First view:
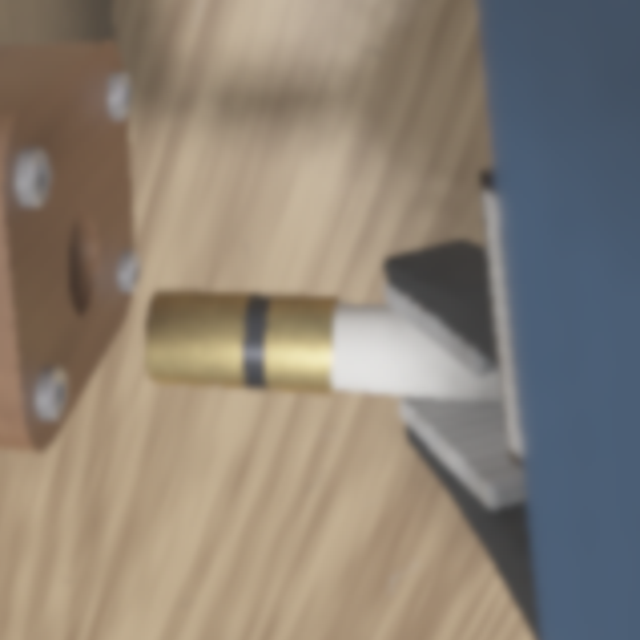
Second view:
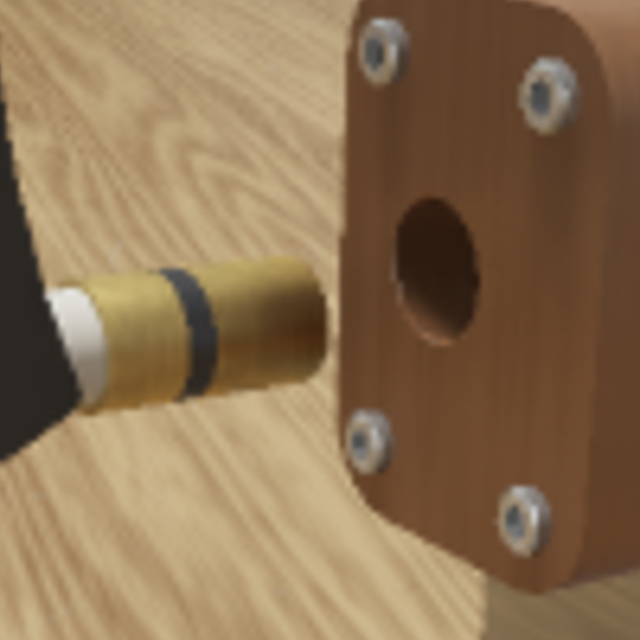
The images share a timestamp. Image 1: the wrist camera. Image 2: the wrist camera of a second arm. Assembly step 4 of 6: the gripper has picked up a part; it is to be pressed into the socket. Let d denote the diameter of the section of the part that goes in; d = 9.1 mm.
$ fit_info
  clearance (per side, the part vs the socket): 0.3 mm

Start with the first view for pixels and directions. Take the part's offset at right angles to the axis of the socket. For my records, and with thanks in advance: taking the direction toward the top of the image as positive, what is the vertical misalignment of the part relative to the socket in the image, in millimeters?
-6.7 mm
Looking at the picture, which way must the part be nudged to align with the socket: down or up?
Up
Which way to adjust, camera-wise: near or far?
Near.
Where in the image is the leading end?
(154, 336)
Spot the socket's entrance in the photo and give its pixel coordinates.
(83, 262)
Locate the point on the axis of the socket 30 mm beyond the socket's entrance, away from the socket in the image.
(430, 273)
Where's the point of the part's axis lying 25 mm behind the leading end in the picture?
(427, 350)
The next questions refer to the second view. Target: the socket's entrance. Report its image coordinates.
(434, 270)
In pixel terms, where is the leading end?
(297, 318)
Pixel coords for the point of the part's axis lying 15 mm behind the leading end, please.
(107, 344)
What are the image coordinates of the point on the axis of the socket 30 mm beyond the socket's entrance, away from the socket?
(32, 320)
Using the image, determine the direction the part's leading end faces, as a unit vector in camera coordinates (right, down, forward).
[0.79, -0.16, 0.59]
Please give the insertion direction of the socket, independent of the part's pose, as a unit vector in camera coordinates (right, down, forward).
[0.79, -0.16, 0.59]
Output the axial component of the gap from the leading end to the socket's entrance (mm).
5.0 mm
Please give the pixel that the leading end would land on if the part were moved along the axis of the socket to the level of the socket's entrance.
(356, 311)
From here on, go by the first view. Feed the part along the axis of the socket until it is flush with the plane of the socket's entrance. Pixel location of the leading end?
(104, 333)
